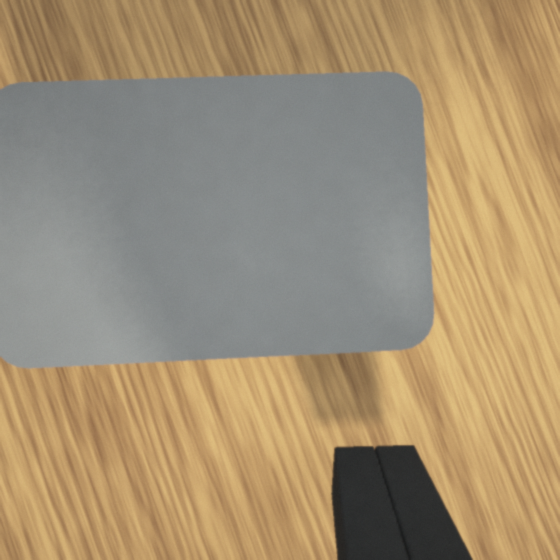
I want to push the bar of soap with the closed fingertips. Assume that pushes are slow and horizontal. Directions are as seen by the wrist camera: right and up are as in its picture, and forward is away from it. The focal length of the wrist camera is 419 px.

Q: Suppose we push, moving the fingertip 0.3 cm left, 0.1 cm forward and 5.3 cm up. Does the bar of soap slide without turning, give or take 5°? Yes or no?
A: No

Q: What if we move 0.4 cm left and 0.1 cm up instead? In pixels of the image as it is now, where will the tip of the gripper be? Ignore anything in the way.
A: (354, 465)
